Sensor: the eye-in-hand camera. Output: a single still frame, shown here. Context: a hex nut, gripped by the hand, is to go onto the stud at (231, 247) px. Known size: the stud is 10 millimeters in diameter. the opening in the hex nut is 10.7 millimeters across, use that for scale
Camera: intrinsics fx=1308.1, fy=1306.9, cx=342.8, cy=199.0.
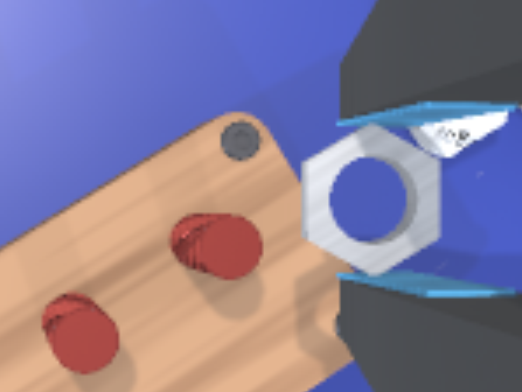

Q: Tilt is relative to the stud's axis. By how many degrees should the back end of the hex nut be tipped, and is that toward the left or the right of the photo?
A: 8.9°, toward the right.
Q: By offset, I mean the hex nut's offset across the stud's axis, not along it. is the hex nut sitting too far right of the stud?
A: yes
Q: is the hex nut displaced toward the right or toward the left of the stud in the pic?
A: toward the right
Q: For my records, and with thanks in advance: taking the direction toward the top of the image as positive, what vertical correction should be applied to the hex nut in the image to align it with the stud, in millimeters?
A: -7.2 mm
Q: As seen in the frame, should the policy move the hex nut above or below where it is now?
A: Below
